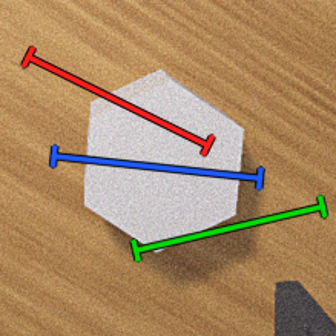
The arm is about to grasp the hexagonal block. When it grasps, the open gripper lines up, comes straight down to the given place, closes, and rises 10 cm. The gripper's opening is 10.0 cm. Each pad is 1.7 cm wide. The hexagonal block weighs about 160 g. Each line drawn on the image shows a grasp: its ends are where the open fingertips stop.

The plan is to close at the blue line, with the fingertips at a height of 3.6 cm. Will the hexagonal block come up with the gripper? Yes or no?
Yes
